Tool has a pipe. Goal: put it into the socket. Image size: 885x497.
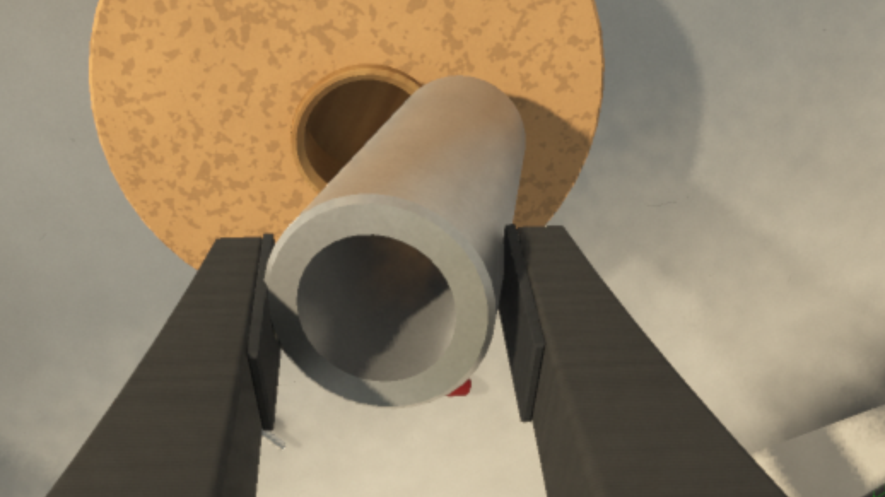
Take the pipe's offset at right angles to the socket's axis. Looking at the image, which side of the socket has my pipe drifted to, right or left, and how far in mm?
Right, 22.2 mm

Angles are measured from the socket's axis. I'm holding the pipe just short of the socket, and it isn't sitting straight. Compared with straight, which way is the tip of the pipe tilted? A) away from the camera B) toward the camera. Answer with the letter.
A

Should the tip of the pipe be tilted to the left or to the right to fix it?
The tip should be tilted to the left.

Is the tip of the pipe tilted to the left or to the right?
The tip is tilted to the right.

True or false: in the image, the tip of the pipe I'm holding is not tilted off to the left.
True
